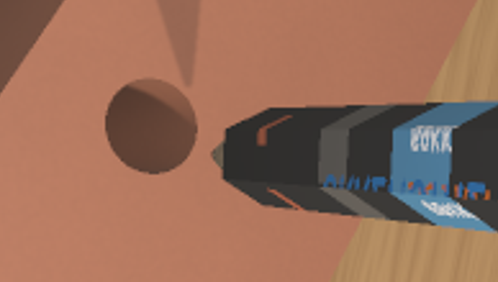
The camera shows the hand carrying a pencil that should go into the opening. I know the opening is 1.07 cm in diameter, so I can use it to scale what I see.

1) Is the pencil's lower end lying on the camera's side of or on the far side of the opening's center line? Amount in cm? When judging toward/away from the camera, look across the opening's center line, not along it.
far side, 0.3 cm

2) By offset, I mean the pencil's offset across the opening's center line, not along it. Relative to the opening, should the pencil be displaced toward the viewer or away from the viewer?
Toward the viewer

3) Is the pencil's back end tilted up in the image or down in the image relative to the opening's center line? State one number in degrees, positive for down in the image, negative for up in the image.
2

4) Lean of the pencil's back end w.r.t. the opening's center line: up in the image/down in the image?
down

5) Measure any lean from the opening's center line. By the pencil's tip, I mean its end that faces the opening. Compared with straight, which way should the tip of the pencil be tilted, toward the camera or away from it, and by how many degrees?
Toward the camera, 11°

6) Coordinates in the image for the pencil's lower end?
[215, 155]

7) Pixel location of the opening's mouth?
[152, 126]

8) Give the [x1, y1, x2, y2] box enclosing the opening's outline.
[105, 78, 197, 173]

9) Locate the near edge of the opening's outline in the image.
[105, 129]

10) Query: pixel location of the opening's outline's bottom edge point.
[157, 173]

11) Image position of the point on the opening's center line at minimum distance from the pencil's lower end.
[182, 123]

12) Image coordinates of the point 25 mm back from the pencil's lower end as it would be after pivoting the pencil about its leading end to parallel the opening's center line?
[350, 147]

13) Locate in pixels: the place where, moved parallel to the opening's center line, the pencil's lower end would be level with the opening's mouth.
[185, 156]
